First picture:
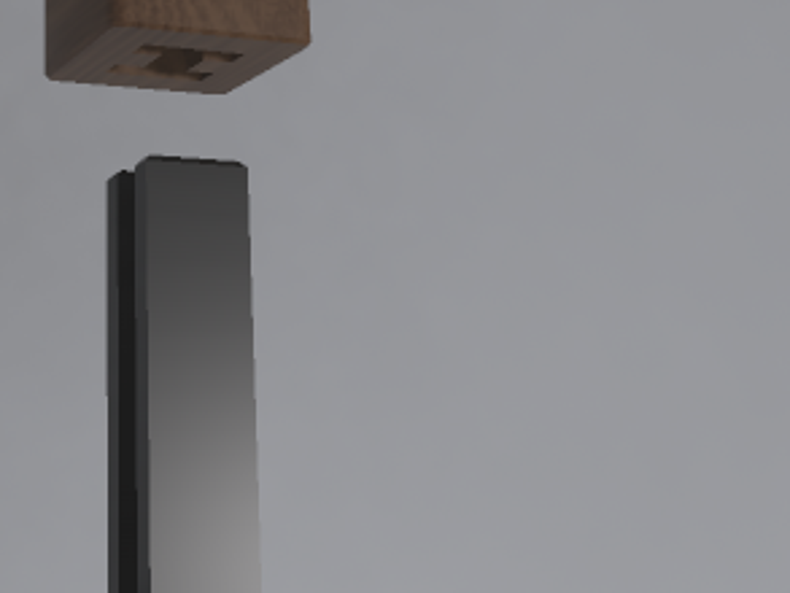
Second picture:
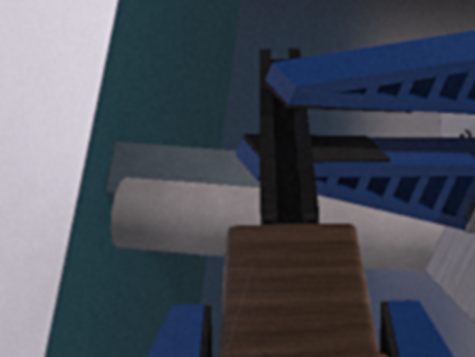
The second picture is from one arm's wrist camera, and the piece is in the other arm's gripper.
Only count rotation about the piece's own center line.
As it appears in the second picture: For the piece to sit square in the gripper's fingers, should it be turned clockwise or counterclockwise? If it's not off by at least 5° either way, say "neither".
clockwise
